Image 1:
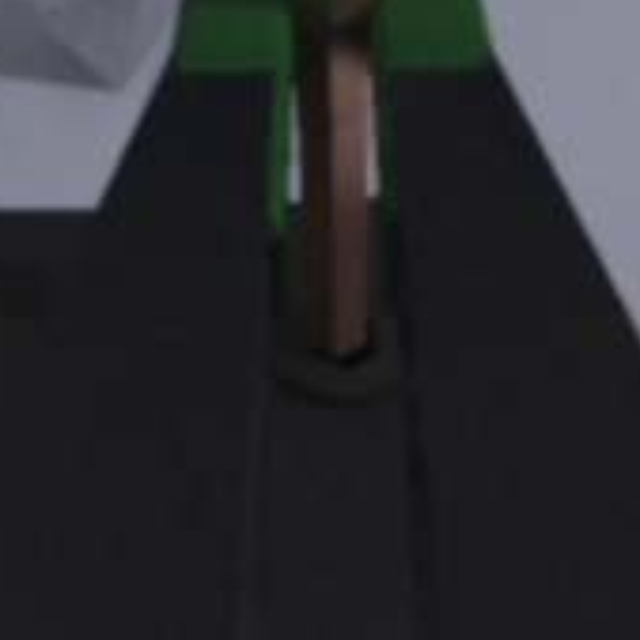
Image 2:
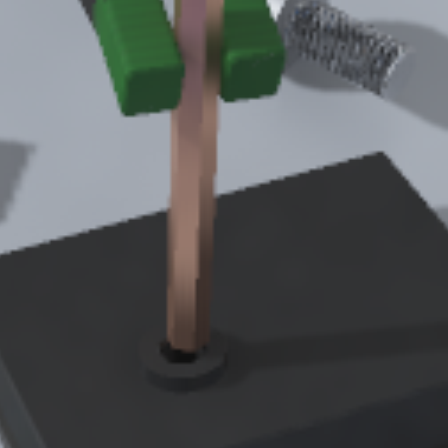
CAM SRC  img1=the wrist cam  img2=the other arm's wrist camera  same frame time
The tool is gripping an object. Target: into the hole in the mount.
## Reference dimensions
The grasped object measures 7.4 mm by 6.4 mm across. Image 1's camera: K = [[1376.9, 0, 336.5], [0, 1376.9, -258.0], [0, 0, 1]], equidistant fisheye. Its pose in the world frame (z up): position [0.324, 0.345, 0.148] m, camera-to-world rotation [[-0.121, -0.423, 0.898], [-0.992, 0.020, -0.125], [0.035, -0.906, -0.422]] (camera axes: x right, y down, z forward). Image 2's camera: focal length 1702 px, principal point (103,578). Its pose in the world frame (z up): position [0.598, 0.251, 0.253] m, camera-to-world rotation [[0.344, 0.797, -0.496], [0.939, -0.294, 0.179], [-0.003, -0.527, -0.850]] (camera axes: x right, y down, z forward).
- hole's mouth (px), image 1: (343,337)
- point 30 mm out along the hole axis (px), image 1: (361,183)
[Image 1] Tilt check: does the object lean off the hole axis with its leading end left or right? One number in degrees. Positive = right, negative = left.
+3
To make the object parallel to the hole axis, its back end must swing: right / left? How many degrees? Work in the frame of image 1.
3° right
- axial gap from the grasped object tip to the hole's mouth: 1 mm
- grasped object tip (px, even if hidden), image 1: (335,331)
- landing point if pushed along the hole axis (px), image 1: (334,337)
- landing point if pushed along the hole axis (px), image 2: (188,347)
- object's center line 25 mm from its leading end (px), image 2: (191,217)
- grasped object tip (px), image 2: (187,340)
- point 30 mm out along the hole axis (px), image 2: (177,205)
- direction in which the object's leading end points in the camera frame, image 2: [0.01, 0.70, 0.72]
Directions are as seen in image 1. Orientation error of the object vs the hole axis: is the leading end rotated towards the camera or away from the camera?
away
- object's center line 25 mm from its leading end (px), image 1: (333,211)
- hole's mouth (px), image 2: (182,348)
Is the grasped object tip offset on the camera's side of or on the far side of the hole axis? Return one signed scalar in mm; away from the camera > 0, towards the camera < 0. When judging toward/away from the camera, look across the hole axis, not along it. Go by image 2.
0
